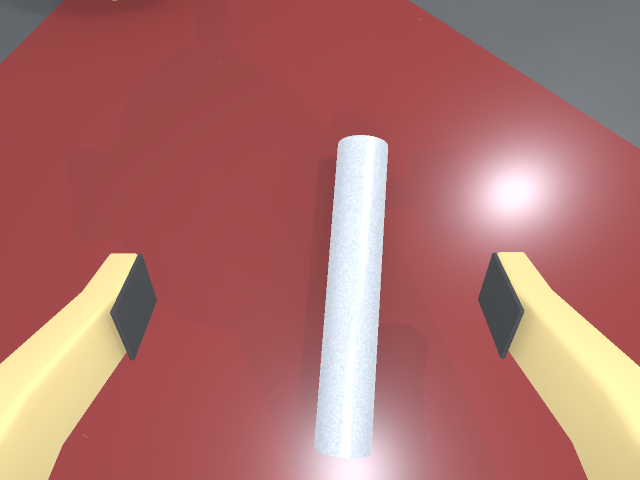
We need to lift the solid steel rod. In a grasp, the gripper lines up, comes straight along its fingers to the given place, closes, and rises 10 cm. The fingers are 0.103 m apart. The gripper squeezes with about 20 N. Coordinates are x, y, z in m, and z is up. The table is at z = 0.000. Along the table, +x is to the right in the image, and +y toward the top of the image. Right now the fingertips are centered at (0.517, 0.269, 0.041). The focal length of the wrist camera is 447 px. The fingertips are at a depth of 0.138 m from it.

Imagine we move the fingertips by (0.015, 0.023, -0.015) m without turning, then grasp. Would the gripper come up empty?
Yes.

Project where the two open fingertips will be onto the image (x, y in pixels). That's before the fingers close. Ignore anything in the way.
(213, 217) and (505, 216)

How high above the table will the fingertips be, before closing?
0.026 m

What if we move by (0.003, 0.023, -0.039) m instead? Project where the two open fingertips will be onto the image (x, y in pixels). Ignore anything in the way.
(196, 232) and (451, 231)

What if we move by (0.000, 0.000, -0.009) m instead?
(160, 281) and (474, 279)
